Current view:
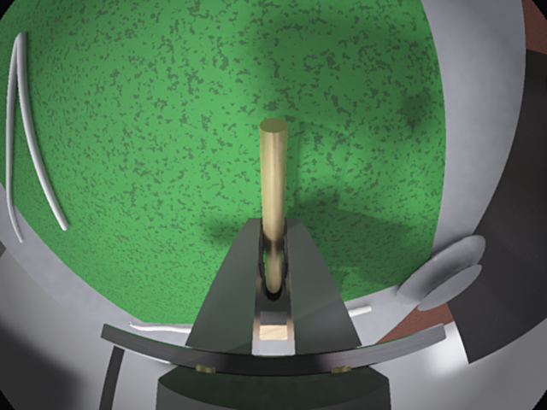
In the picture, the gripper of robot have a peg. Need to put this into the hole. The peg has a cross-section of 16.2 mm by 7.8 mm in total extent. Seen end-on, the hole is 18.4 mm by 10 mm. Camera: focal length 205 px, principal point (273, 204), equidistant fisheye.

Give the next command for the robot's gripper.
It's lined up and straight, so guide it straight in.
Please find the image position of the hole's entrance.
(273, 285)
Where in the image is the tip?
(273, 279)
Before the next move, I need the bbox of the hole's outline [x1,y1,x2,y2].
[264, 271, 282, 300]
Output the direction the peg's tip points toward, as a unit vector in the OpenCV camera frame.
[0.00, 0.79, 0.61]
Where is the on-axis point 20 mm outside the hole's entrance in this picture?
(273, 263)
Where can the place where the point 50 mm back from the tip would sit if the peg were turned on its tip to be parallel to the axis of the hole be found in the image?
(273, 200)
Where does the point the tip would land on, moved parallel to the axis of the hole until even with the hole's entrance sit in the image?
(273, 285)
